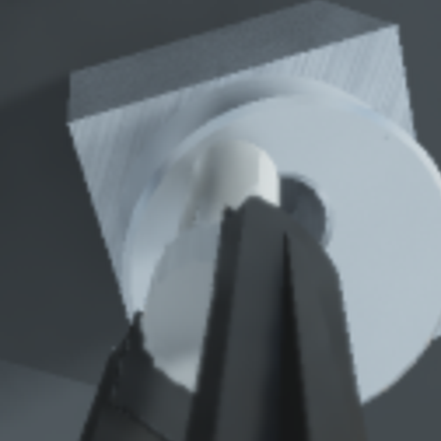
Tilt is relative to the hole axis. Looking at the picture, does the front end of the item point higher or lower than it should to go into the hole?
higher

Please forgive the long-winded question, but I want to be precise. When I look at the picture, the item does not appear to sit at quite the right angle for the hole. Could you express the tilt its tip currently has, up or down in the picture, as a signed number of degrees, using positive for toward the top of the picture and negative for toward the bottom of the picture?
+6°

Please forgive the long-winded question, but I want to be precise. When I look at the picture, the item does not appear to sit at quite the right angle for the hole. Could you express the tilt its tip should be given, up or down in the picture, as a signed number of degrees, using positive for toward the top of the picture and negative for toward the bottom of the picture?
-6°

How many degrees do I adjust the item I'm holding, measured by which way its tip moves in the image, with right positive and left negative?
-10°

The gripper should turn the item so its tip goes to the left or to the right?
So the tip goes to the left.

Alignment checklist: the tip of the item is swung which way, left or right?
right

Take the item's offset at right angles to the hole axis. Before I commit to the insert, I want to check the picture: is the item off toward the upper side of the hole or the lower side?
It's off toward the upper side in the picture.

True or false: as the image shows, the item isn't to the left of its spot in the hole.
False
